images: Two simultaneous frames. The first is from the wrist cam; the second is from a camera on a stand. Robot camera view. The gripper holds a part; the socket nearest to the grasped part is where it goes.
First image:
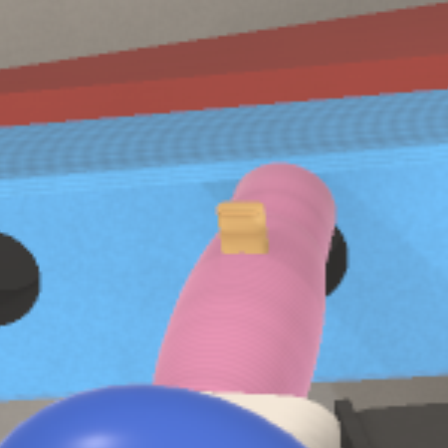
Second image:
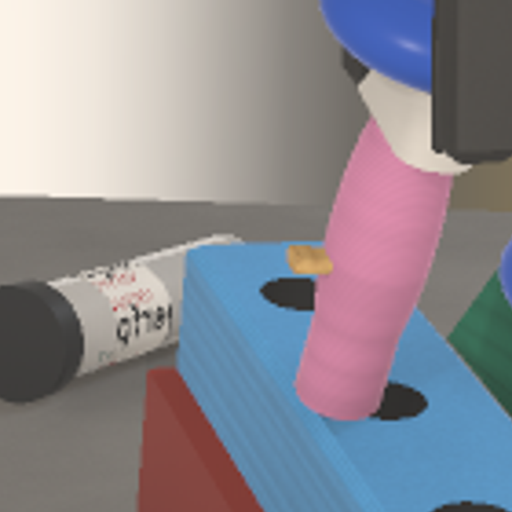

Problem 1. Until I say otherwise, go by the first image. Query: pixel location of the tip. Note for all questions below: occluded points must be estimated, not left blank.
[284, 207]

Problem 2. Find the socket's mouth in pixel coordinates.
[293, 257]

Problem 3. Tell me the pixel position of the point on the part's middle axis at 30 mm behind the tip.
[232, 372]

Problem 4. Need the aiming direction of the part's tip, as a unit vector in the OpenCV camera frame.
[0.27, -0.35, 0.90]

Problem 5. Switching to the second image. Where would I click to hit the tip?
[336, 395]

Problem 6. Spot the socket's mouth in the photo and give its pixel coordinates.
[382, 399]

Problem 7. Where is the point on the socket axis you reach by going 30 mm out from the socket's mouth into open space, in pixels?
[406, 179]

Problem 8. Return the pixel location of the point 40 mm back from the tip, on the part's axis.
[415, 122]

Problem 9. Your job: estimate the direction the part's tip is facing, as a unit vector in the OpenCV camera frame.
[-0.28, 0.84, 0.47]

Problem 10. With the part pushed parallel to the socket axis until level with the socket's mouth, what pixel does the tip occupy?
[335, 404]

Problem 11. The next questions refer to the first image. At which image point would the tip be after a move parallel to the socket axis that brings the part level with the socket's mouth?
[284, 203]

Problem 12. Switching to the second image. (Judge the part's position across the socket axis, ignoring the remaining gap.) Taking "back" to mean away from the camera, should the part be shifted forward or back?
back

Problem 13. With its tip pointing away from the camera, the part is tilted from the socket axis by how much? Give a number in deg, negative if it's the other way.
8

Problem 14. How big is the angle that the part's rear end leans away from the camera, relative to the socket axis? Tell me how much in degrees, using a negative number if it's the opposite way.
-8

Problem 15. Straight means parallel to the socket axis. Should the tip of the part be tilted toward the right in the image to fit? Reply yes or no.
yes

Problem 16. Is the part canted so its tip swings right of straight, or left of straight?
Left

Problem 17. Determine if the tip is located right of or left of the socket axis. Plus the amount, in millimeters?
Left, 6 mm

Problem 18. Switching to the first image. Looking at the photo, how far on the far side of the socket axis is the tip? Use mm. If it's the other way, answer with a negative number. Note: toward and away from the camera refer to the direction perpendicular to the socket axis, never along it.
-6

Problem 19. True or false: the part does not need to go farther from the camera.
False

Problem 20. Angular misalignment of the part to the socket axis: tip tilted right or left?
Right

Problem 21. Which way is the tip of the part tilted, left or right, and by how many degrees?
Right, 11 degrees
